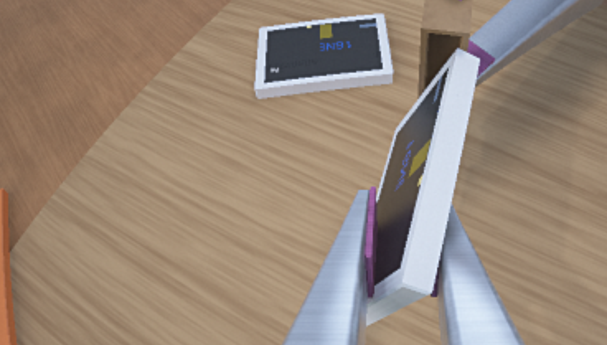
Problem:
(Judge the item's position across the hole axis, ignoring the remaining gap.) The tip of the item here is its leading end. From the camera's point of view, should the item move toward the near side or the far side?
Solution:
Toward the near side.

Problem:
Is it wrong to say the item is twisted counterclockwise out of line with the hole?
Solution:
Yes

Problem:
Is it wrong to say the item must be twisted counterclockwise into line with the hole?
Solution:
No

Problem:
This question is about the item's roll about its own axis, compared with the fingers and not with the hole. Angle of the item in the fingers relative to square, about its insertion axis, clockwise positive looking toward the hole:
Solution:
+22.0°

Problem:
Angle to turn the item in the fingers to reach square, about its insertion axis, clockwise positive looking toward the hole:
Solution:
-22.0°

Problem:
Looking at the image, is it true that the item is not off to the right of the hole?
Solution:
Yes

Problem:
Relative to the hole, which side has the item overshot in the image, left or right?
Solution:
Left

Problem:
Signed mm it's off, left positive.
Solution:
1.5 mm

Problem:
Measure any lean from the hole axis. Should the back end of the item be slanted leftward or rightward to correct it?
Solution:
It should be slanted rightward.

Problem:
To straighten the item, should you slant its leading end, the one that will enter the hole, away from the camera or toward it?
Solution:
toward
